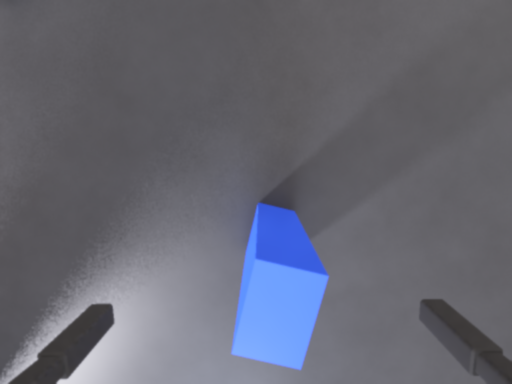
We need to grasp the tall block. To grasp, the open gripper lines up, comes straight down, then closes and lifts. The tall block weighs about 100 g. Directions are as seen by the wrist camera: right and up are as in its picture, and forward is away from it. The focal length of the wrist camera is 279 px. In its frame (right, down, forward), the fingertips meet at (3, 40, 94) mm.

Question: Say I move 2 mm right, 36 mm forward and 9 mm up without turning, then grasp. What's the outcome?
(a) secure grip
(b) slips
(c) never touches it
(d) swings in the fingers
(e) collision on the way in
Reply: a

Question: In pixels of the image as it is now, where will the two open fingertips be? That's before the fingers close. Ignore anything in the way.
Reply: (158, 259) and (377, 255)

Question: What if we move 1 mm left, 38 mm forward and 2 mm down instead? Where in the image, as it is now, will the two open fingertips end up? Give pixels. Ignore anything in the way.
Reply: (152, 282) and (368, 278)

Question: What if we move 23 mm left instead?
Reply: (45, 313) and (348, 309)

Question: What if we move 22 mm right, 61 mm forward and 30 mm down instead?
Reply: (209, 320) and (395, 318)

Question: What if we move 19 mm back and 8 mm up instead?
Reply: (79, 315) and (459, 310)

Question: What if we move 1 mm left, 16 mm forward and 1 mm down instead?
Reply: (132, 297) and (391, 294)

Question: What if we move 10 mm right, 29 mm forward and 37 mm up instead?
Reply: (169, 202) and (402, 197)

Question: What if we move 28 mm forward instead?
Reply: (146, 285) and (380, 282)

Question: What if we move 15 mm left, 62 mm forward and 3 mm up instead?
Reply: (143, 259) and (325, 256)
